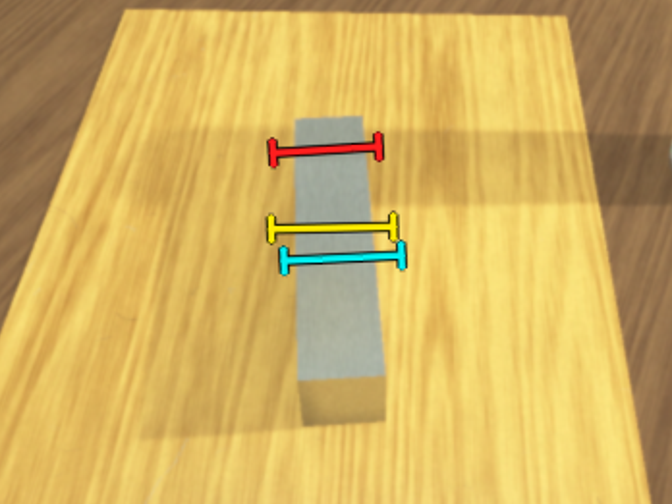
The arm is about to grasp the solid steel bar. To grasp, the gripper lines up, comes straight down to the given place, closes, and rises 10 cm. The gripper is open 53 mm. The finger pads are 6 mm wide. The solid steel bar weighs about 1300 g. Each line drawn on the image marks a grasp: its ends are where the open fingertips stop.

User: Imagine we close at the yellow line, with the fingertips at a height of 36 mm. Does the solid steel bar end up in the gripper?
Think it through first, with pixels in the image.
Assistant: Open fingertips: [271, 229] and [393, 226]
Way in: clear.
Between the pads: nothing. They close 4 mm short of it.
Answer: No
